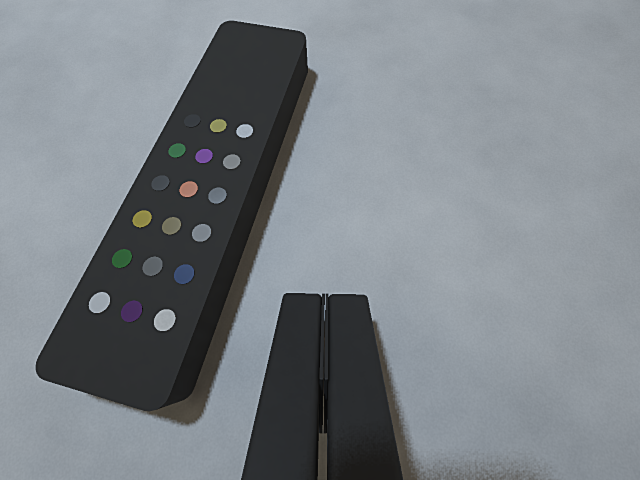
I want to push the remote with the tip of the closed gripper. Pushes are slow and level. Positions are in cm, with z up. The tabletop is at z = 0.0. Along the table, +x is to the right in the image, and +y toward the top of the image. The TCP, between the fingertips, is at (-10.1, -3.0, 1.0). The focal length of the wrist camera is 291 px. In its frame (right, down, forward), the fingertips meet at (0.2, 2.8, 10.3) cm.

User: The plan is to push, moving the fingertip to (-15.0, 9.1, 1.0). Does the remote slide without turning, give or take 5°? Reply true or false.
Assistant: false

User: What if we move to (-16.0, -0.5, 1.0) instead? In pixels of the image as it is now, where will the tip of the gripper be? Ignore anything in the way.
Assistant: (172, 251)

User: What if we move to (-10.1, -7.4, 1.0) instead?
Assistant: (325, 467)
